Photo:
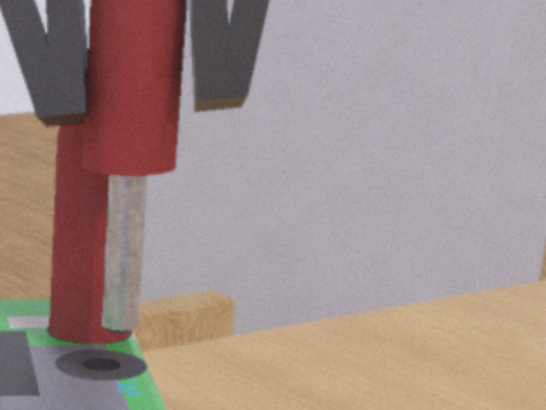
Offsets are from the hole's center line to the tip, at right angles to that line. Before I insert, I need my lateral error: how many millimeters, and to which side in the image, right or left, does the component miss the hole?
2 mm, right
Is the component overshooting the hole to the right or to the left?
right
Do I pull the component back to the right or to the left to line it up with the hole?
left
